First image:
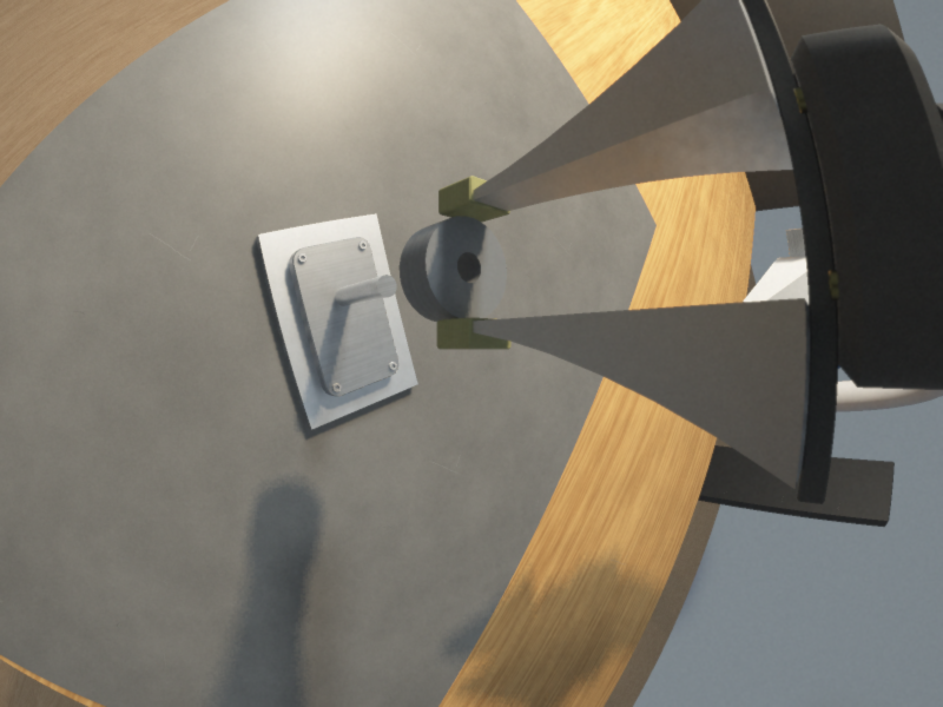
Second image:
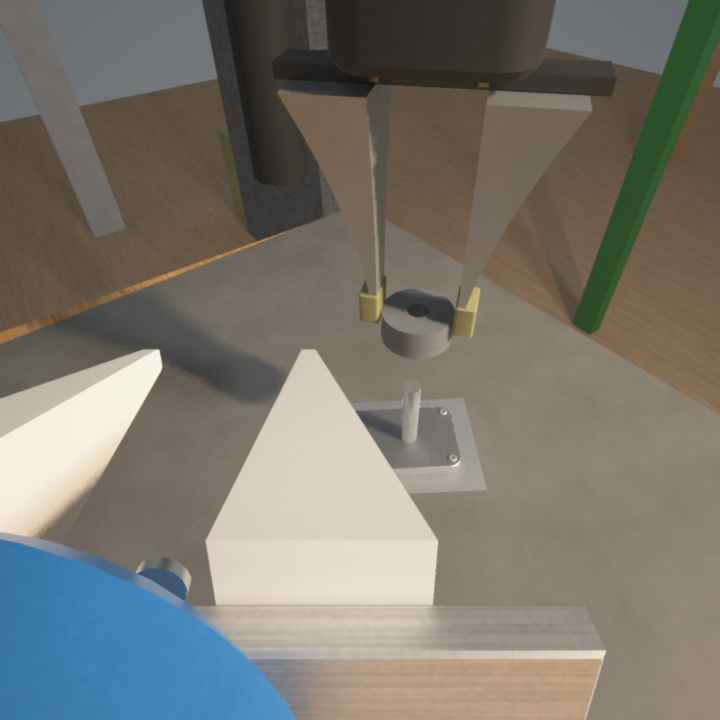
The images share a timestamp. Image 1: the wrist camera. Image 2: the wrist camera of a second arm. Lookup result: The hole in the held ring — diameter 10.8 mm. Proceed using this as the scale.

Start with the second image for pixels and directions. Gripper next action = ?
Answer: It's lined up and straight, so slide it straight on.
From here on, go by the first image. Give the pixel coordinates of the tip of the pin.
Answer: (387, 286)
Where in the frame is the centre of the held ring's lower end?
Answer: (440, 273)
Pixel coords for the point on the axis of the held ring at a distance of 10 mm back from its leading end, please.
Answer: (457, 270)
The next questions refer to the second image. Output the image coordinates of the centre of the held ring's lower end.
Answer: (416, 335)
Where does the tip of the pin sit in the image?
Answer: (412, 386)
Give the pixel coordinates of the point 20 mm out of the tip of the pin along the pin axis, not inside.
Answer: (414, 361)
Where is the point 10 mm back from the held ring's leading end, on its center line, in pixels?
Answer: (417, 320)
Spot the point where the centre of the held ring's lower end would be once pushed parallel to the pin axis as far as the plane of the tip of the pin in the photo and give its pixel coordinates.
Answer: (412, 386)
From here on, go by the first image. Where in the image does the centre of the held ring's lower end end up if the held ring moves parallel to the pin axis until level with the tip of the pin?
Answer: (387, 286)
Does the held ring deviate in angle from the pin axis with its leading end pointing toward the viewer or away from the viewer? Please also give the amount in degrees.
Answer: 0°
